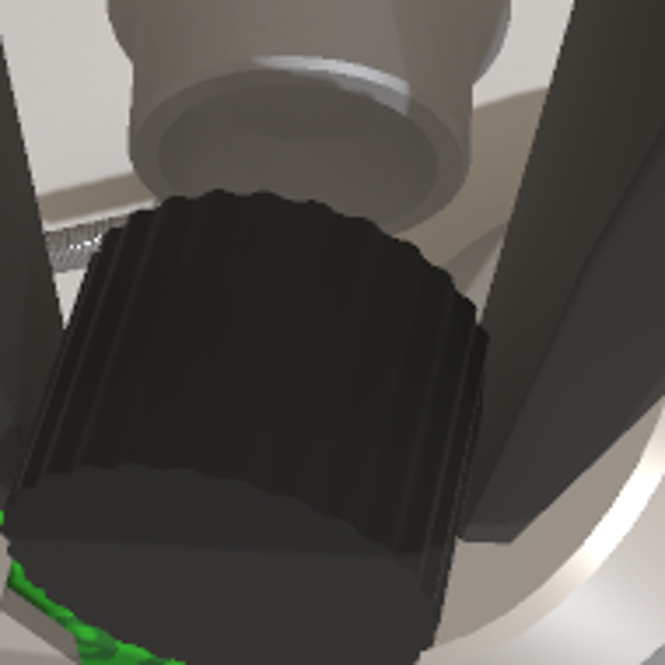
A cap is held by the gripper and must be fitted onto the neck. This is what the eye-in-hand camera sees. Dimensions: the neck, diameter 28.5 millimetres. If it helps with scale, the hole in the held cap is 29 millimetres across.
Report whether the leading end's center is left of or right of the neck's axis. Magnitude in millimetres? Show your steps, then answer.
Leading end at (285, 338), neck at (297, 168)
Gap along the axis ≈ 14.5 mm
Pushed straight on, it lands at (295, 178)
Its miss has a component of 1.5 px left
Scale that way ≈ 11.93 px/mm
Offset = 1.5 / 11.93 = 0.1 mm
=> 0.1 mm left
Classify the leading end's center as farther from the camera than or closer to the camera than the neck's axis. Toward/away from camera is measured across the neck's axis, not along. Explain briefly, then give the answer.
Leading end at (285, 338), neck at (297, 168)
Gap along the axis ≈ 14.5 mm
Pushed straight on, it lands at (295, 178)
Its miss has a component of 10.0 px farther from the camera
Scale that way ≈ 6.43 px/mm
Offset = 10.0 / 6.43 = 1.6 mm
=> Farther
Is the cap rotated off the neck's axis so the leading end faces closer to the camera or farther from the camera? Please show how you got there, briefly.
If it were straight, the cap would be seen about 66° from end-on
It's seen about 55° from end-on
Its back end leans 66 - 55 = 11° closer to the camera, so its leading end points farther from the camera
=> Farther
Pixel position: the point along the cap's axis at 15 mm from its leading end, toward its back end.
(243, 493)
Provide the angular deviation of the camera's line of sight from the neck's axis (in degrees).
59
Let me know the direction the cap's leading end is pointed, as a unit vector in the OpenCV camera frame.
[0.23, -0.90, 0.37]
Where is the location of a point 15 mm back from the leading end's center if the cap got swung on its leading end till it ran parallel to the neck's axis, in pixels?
(274, 513)
